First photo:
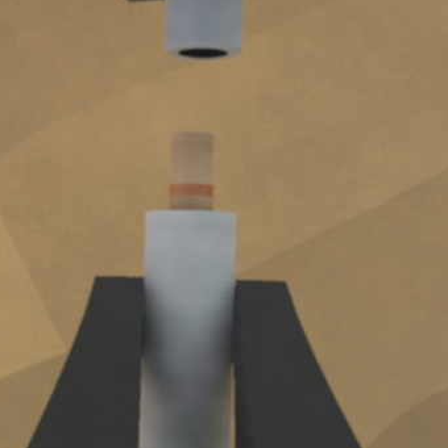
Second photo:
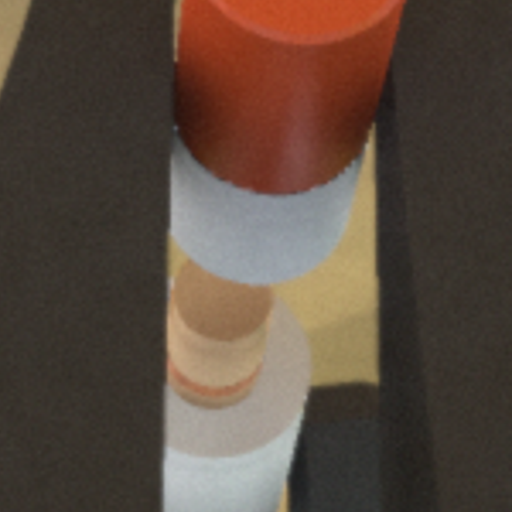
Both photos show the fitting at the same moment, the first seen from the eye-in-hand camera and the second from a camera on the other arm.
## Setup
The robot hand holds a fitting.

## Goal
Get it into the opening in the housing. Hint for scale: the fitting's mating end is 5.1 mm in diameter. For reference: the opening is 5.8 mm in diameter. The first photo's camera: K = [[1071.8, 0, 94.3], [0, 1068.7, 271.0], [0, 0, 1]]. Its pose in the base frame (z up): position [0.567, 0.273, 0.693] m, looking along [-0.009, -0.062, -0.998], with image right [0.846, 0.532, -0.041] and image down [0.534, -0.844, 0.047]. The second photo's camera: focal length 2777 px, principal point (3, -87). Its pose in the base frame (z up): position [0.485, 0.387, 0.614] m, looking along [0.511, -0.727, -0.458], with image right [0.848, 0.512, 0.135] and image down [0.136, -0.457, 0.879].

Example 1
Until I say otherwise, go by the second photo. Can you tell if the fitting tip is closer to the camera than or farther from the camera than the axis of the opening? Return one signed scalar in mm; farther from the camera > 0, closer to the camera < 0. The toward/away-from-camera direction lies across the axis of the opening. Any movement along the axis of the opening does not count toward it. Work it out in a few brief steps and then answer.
The second photo: leading end at (222, 295), opening at (254, 200)
The first photo: leading end at (192, 134), opening at (202, 53)
Let g be the gap along the axis, d the offset away from the second photo's camera, and s the offset to the right in the second photo
s ≈ -0.7 mm
In the second photo it looks 4.8 mm out along the axis: 0.42 g - 0.91 d - 0.01 s = 4.8
In the first photo it looks 9.1 mm out along the axis: 0.98 g + 0.2 d - 0.06 s = 9.1
Solving: g = 9.4 mm, d = -0.9 mm
So: -0.9
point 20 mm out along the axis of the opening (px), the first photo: (198, 226)
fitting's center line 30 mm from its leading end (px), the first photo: (186, 396)
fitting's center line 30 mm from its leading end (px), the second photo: (190, 496)
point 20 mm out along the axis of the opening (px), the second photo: (224, 359)
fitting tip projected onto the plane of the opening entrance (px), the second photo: (236, 215)
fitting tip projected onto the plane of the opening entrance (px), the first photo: (194, 51)
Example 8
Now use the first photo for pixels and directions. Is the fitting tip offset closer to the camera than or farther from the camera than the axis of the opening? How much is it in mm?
closer, 0.7 mm
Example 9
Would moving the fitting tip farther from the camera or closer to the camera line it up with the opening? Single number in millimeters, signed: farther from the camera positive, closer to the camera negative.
0.7
